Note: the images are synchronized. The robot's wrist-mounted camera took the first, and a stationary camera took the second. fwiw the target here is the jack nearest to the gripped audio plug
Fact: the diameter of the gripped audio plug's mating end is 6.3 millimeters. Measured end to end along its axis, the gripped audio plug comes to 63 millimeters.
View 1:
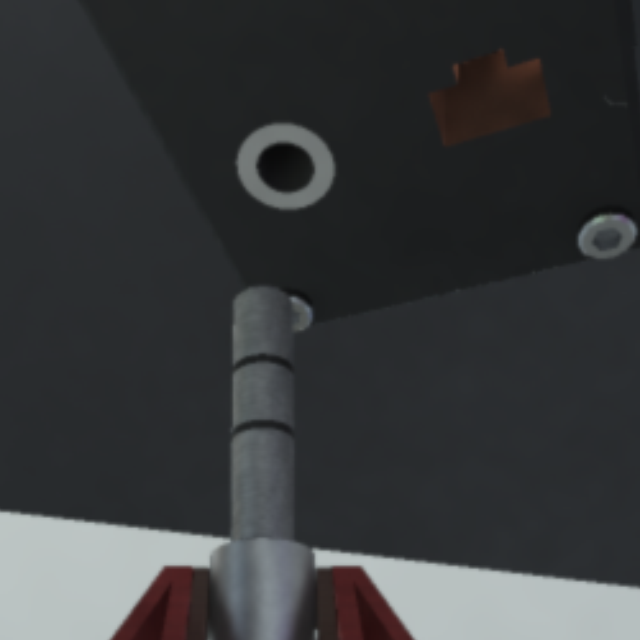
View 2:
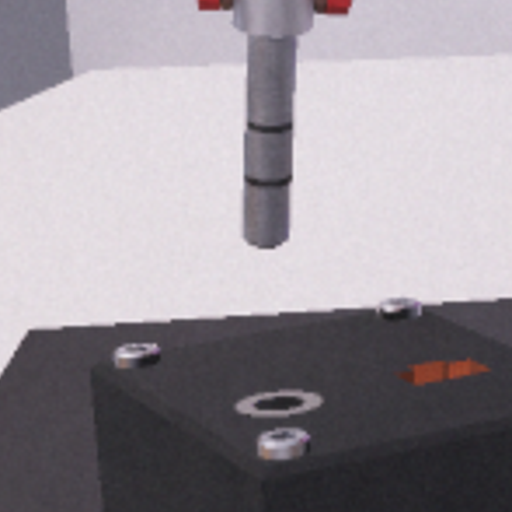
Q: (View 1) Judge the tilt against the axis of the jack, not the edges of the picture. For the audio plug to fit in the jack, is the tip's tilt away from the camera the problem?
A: No

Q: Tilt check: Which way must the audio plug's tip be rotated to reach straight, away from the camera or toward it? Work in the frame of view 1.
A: The tip must be rotated 11° away from the camera.

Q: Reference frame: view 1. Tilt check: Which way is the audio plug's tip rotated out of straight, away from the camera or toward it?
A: The tip is rotated 11° toward the camera.

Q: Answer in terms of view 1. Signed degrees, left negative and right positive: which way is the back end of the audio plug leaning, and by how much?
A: +8°

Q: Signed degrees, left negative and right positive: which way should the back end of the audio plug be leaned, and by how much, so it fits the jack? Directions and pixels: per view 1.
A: -8°
